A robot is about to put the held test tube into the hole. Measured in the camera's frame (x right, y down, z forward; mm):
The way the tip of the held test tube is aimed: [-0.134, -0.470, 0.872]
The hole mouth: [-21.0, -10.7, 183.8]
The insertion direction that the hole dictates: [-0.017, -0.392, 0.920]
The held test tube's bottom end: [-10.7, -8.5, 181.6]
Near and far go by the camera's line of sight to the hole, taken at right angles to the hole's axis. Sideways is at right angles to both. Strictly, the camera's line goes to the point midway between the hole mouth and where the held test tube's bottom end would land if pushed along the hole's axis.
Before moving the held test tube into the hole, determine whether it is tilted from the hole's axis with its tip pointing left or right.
left
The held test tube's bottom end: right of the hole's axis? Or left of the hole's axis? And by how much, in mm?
right, 10.3 mm
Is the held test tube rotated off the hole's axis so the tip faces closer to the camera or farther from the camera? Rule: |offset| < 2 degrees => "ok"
closer
